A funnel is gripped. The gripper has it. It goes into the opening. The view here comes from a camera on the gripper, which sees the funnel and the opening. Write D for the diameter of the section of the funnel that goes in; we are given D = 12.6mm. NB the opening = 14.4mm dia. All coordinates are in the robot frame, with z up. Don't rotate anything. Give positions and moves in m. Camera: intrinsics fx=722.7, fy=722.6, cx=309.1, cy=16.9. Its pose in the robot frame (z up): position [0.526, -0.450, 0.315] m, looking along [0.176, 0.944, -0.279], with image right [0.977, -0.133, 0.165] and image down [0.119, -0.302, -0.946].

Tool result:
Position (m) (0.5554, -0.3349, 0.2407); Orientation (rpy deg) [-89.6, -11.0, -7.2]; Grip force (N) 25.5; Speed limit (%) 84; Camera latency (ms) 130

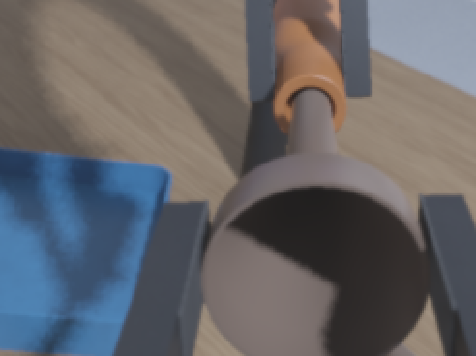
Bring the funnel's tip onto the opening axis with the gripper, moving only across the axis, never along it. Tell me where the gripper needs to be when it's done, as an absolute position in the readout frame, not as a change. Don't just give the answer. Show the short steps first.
Now at (0.5554, -0.3349, 0.2407)
Move by (0.0008, -0.0001, -0.0055)
x: 0.5554 + 0.0008 = 0.5562
y: -0.3349 - 0.0001 = -0.3350
z: 0.2407 - 0.0055 = 0.2352
Answer: (0.5562, -0.3350, 0.2352)
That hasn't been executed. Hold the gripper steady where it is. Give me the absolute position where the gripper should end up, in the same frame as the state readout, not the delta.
(0.5554, -0.3349, 0.2407)
